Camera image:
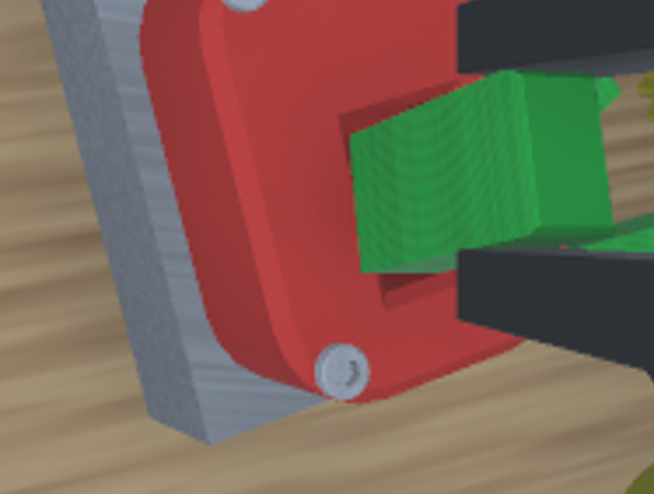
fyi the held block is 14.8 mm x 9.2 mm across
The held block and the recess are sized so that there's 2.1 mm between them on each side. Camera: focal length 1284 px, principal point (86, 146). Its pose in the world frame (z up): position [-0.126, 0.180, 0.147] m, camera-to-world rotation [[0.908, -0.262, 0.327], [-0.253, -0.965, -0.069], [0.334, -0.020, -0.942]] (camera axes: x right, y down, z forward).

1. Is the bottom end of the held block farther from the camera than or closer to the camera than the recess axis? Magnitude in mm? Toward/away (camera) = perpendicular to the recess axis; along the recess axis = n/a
Closer, 5 mm

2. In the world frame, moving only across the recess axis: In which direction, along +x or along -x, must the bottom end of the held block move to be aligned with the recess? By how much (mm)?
+x, 6 mm

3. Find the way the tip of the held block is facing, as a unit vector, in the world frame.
[-0.03, -0.18, -0.98]

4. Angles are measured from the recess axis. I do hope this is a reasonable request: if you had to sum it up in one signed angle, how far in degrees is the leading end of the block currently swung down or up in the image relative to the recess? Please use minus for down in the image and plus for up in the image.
-11°

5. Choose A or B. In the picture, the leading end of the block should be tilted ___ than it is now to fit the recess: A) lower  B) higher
B

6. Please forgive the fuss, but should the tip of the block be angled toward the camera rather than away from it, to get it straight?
Yes

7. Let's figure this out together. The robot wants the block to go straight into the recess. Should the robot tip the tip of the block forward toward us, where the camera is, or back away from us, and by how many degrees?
Forward toward us, 2 degrees.

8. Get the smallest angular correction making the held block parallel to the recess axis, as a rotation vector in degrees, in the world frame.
[11, -2, 0]

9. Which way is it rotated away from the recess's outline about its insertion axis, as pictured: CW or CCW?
CW

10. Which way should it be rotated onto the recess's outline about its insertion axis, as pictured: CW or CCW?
CCW

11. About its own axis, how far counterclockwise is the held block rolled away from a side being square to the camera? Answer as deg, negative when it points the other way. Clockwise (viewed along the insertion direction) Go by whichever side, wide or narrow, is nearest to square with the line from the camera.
-15

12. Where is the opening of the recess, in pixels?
(423, 193)

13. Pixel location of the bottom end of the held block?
(388, 205)

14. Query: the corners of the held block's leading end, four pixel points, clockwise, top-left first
(352, 145), (413, 146), (425, 266), (363, 266)

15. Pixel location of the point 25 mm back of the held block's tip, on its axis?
(535, 160)

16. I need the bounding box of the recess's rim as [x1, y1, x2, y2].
[351, 94, 492, 294]

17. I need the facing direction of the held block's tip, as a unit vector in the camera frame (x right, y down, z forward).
[-0.31, 0.21, 0.93]

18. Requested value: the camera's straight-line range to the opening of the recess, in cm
14.7 cm

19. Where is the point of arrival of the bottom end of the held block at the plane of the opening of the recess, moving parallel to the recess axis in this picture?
(381, 205)

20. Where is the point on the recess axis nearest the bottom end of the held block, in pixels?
(431, 193)

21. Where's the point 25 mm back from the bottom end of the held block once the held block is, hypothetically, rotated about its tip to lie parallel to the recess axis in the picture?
(544, 212)
